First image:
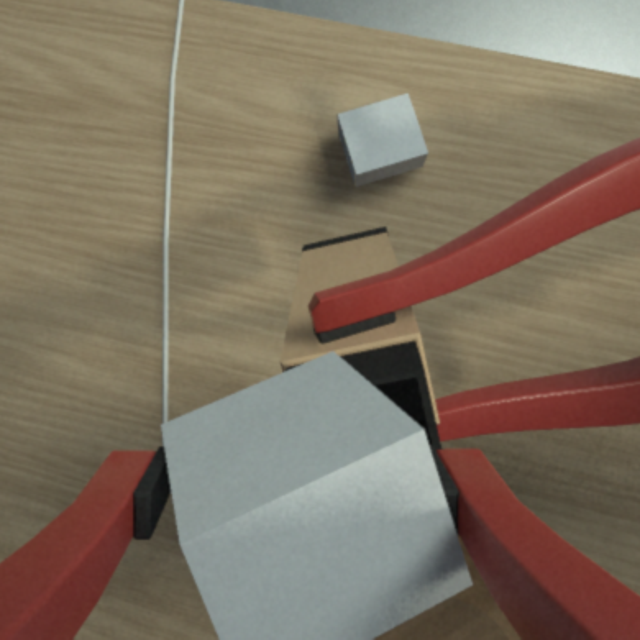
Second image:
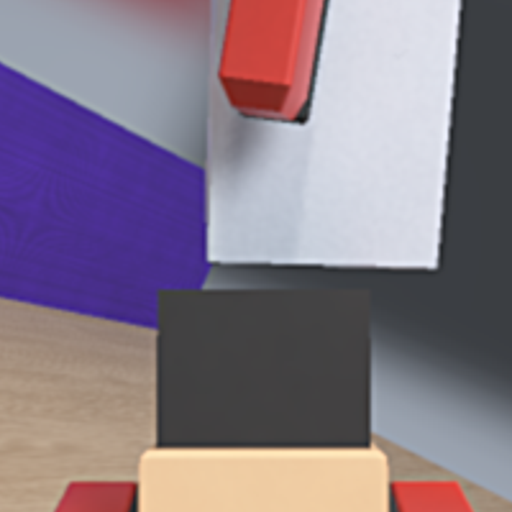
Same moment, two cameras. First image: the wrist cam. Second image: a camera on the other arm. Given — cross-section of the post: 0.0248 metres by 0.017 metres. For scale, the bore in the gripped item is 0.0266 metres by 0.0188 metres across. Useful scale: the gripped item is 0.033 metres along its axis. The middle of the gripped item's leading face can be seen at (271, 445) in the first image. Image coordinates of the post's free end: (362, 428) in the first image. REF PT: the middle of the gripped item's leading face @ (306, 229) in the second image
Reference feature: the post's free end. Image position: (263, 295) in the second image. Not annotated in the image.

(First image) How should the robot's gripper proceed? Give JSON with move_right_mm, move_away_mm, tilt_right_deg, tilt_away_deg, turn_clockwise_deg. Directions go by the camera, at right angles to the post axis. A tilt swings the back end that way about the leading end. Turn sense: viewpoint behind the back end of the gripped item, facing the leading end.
{"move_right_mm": 15.0, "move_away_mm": 0.4, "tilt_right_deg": -18, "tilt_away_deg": 8, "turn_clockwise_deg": 4}

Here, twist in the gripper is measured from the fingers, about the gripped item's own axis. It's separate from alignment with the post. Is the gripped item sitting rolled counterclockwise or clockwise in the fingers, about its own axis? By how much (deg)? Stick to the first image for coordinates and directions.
counterclockwise, 19°
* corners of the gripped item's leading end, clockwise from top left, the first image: (160, 424), (332, 350), (370, 464), (208, 541)
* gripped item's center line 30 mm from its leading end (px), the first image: (328, 550)
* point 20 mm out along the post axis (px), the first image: (368, 502)
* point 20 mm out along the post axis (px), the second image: (263, 83)
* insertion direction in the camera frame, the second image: [0.00, 0.99, -0.10]
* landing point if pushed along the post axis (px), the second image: (306, 300)
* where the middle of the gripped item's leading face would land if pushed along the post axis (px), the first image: (275, 421)
